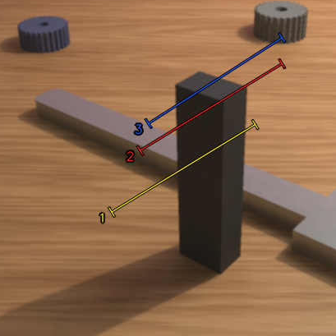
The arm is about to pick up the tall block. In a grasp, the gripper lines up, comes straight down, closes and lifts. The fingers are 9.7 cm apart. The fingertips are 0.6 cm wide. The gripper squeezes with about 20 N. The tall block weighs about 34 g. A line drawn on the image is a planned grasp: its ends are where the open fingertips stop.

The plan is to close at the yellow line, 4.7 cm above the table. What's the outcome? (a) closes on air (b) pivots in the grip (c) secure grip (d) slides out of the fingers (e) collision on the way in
c
